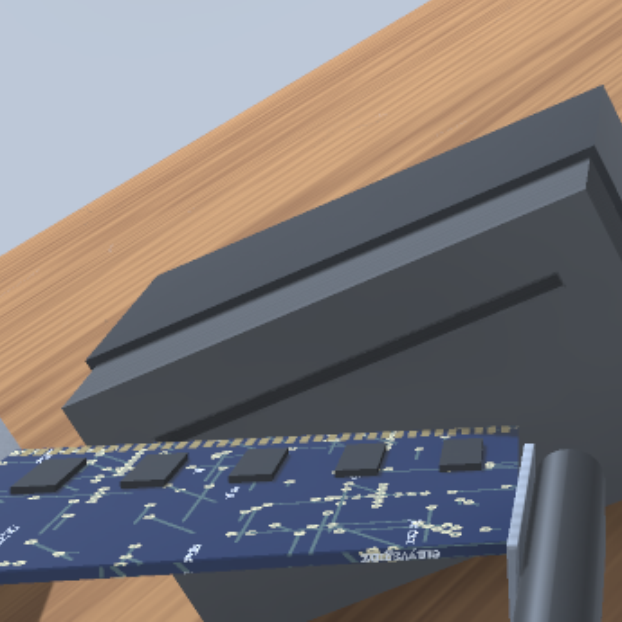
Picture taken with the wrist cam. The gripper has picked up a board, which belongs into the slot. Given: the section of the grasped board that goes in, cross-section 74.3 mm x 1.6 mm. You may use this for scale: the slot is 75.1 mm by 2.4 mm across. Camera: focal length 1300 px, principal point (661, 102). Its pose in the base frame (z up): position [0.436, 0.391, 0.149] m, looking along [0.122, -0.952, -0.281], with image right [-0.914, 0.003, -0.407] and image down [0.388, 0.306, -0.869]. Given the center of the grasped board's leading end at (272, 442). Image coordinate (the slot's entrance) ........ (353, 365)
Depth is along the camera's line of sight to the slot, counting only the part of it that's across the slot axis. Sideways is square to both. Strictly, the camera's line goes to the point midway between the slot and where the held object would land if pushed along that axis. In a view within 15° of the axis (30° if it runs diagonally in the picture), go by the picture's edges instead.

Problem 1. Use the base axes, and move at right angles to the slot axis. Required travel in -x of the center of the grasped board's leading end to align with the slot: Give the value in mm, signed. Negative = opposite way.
9.0
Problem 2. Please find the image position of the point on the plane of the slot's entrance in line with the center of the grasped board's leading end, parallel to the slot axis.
(303, 380)
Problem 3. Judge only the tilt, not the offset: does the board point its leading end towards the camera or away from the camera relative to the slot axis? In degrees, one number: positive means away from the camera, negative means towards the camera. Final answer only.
18
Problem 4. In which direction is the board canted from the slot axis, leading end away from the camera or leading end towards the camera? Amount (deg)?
away, 18 degrees
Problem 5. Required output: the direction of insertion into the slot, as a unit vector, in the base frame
[0.00, -1.00, 0.00]
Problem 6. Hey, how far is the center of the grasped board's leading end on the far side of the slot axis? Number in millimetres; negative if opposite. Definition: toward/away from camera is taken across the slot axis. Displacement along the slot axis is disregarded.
6.5
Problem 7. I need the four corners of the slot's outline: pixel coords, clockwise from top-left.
(157, 438), (551, 276), (558, 288), (164, 449)
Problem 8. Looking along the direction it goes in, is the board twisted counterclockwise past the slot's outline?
No.
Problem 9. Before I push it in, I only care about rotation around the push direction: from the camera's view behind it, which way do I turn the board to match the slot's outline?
Counterclockwise
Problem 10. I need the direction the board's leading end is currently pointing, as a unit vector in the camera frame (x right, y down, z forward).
[-0.11, -0.02, 0.99]
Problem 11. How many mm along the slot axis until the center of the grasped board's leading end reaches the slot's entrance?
18.3 mm
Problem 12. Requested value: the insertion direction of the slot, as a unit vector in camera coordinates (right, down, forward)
[0.00, -0.31, 0.95]
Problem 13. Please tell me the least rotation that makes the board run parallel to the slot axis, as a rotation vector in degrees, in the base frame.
[-13, 0, -13]
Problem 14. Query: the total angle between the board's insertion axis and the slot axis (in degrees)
18 degrees
